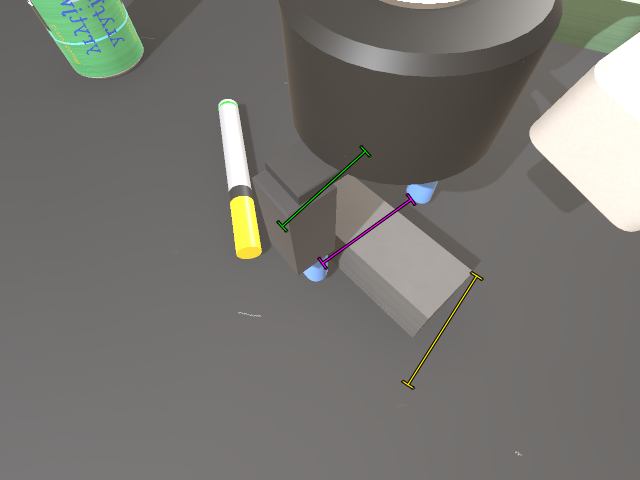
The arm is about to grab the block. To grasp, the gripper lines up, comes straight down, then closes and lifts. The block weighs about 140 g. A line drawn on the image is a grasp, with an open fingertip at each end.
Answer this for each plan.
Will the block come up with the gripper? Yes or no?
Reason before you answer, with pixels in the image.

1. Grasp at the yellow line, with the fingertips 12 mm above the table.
Open fingertips: [407, 384] and [476, 275]
Way in: clear.
The fingers overlap it by 26 mm from their tips.
They meet a corner or a slope.
That's too steep for friction to hold.
Answer: No
